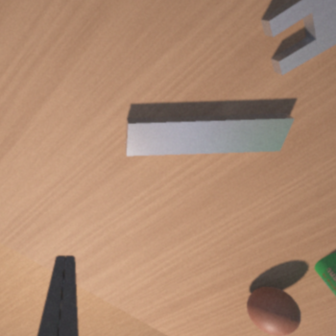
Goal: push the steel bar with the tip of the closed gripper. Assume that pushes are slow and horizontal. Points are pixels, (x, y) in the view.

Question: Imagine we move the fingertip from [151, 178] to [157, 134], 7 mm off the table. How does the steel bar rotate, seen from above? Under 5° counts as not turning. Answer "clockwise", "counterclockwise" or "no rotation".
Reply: clockwise
